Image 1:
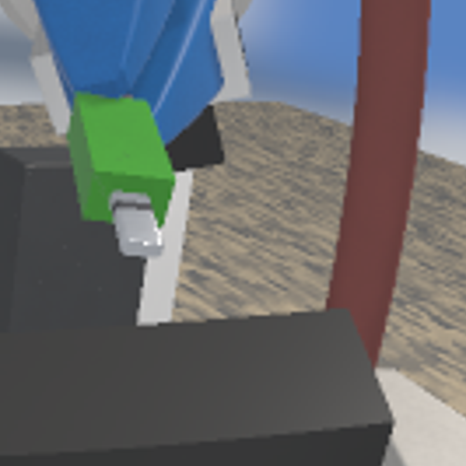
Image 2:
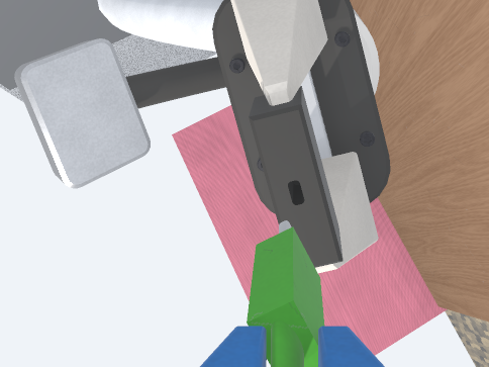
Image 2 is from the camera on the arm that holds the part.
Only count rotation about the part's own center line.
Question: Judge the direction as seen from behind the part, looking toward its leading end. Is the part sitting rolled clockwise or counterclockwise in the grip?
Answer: counterclockwise
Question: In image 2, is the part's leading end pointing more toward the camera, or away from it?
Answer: away
